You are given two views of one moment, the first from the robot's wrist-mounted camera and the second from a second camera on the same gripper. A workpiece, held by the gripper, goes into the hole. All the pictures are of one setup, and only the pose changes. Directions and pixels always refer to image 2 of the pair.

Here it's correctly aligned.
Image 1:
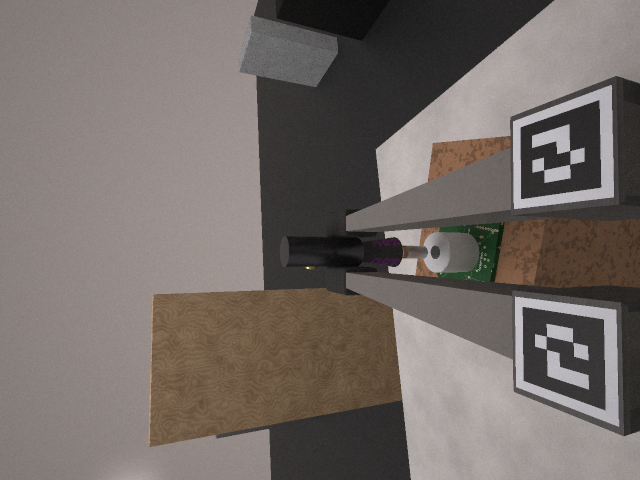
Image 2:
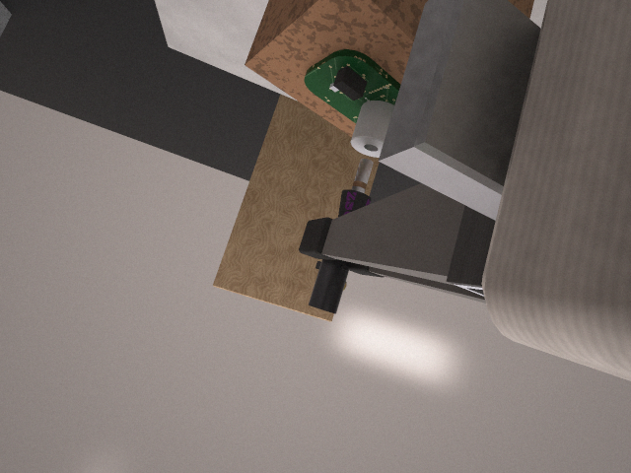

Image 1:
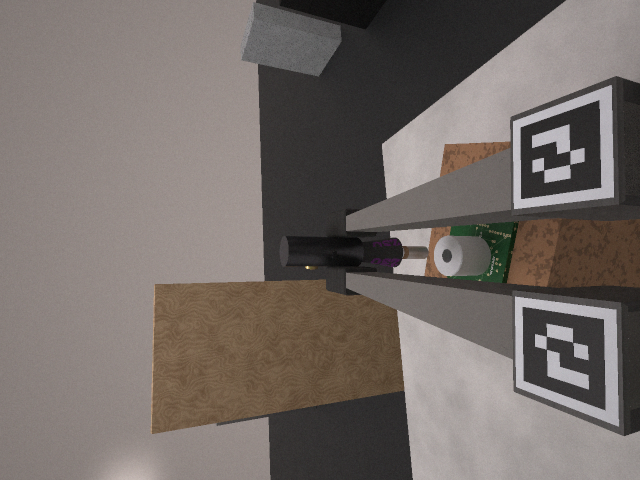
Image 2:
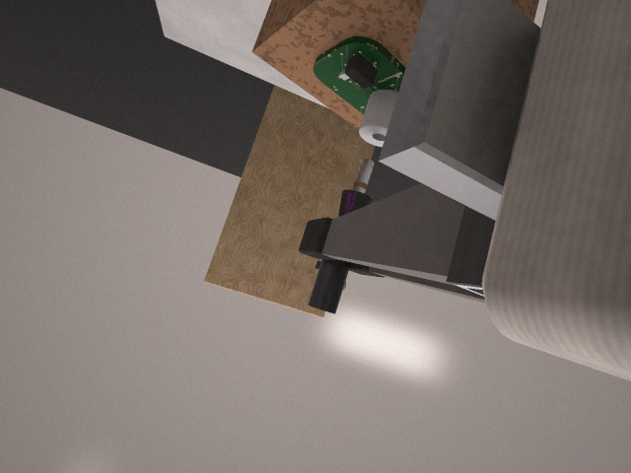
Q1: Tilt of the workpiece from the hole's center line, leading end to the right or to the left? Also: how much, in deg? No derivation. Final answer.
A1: 0°
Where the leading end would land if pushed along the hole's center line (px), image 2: [375, 136]

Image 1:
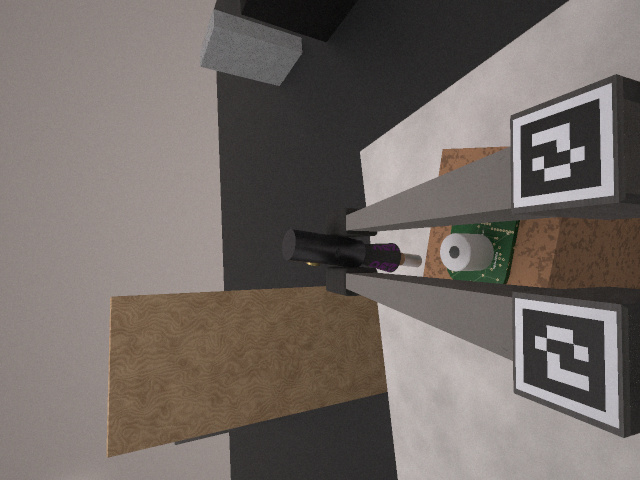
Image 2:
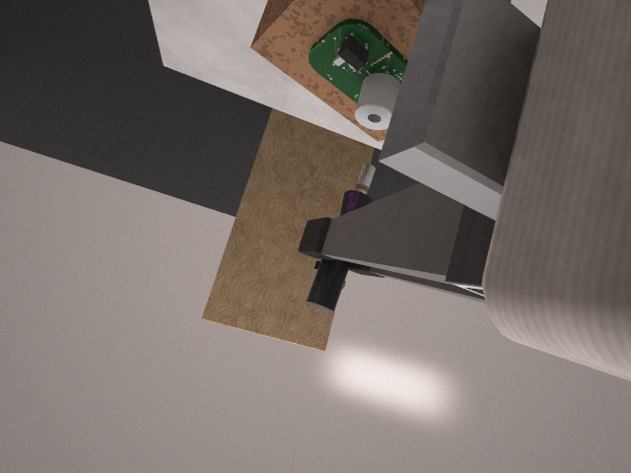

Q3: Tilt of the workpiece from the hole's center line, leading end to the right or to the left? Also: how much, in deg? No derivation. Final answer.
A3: 5° right
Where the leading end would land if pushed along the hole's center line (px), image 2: [379, 124]

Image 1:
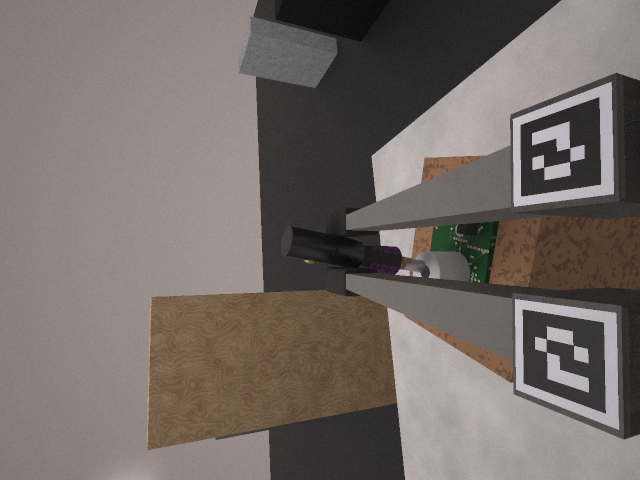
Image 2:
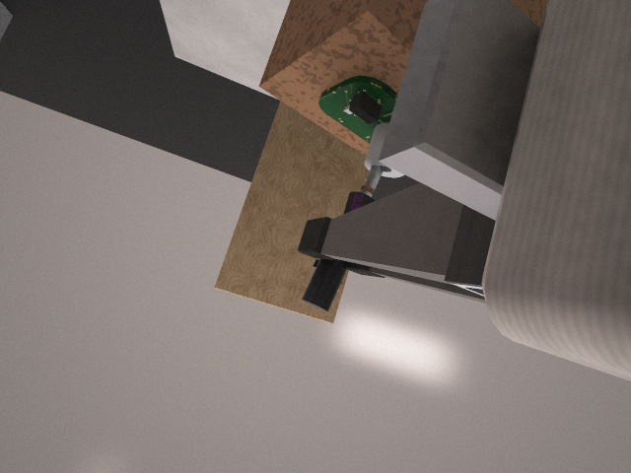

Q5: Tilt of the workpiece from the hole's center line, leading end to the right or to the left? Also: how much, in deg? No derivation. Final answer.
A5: 7° right
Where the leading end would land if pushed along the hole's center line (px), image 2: [377, 167]

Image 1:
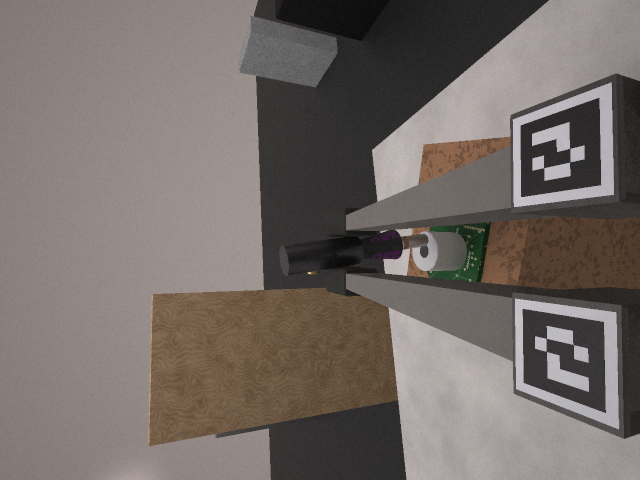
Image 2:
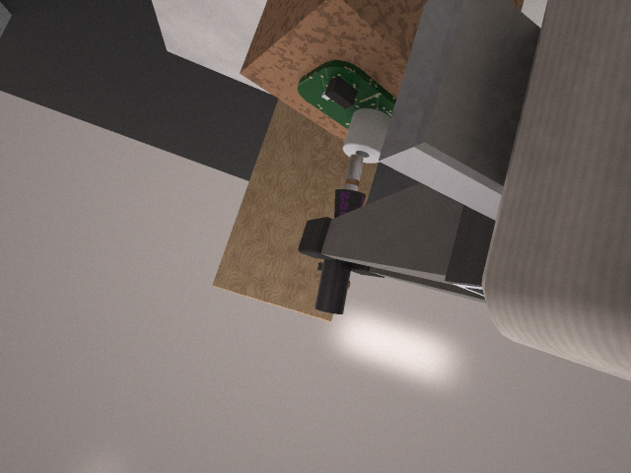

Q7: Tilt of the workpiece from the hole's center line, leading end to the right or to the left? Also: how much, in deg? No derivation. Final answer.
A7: 7° left
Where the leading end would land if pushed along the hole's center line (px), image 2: [360, 145]

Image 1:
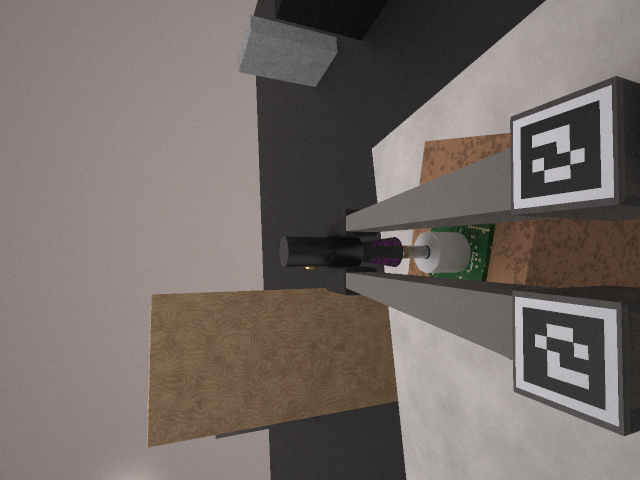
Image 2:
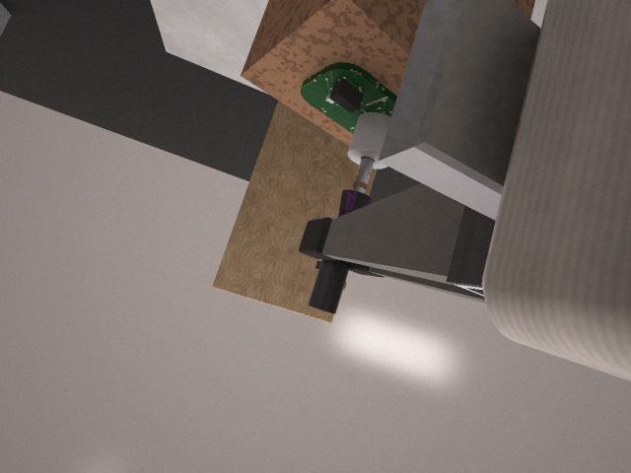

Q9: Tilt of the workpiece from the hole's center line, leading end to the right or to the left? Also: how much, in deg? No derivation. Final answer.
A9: 0°
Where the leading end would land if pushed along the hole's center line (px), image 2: [368, 159]
